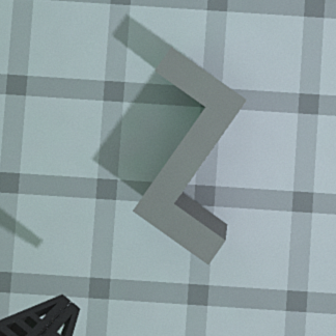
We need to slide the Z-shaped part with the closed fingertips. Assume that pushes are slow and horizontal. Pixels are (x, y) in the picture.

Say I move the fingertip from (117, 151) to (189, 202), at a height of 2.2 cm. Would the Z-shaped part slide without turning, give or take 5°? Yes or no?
No
